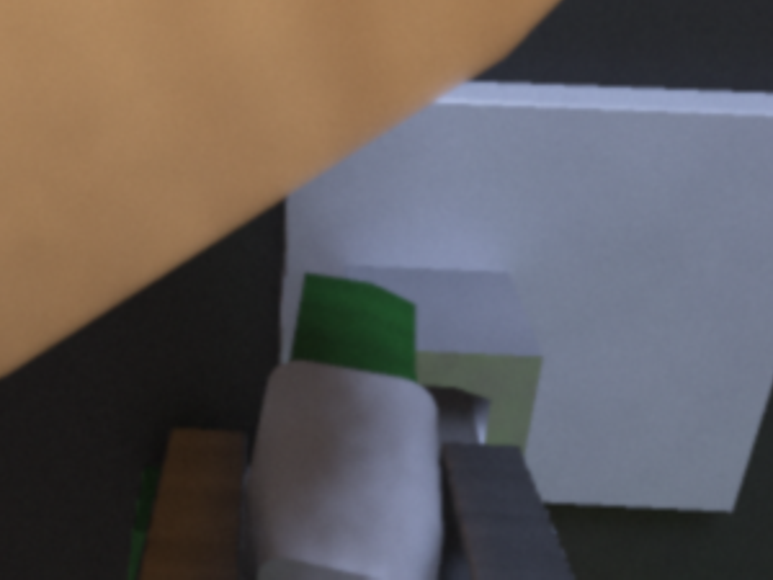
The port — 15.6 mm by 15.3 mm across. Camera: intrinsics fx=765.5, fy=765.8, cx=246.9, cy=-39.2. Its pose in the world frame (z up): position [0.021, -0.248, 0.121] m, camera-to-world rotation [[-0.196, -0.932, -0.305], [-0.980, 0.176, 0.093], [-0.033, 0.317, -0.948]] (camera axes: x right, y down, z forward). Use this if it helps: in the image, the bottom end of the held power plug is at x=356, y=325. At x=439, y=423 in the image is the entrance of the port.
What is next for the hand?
Tilt the held power plug's tail end 9° right and 3° to the far side, pivoting on its tip. Move the held power plug 9.4 mm right and 32.1 mm to the far side. Then push it straight in.

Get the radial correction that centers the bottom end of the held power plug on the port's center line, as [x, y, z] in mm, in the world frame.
[-32.0, -9.7, 0.0]

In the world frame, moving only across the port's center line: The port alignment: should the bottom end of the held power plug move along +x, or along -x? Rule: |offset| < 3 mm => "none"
-x

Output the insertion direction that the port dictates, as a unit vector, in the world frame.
[0.00, 0.00, -1.00]
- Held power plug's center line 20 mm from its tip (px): x=345, y=456
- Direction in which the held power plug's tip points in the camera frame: [0.19, -0.30, 0.93]
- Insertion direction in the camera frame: [0.03, -0.32, 0.95]
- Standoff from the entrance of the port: 10.4 mm
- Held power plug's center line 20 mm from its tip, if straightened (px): x=374, y=460
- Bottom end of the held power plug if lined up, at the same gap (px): x=453, y=485
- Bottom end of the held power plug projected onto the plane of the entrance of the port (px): x=349, y=272
